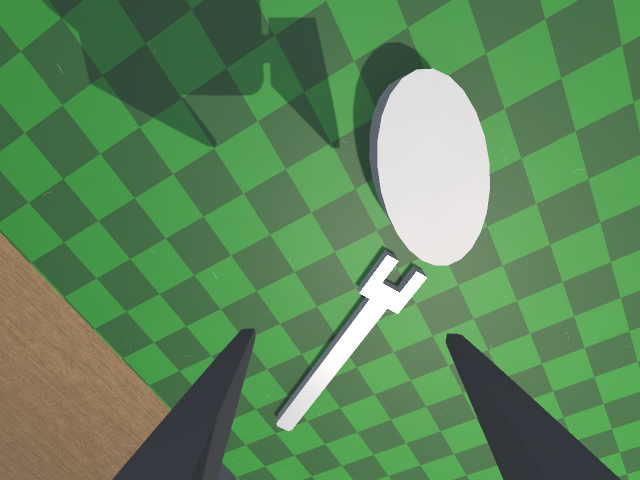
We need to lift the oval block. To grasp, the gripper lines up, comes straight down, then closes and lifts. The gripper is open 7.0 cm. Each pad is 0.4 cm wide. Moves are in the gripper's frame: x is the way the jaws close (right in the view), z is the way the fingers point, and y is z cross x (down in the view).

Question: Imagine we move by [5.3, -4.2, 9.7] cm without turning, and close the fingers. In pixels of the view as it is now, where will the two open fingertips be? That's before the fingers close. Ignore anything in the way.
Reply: [373, 174] and [491, 176]

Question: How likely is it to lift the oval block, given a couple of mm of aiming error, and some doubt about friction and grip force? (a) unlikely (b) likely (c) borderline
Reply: b

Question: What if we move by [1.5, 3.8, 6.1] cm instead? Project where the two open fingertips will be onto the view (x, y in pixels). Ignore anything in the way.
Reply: [306, 322] and [426, 325]

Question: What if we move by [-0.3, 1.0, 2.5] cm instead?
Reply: [262, 315] and [417, 318]
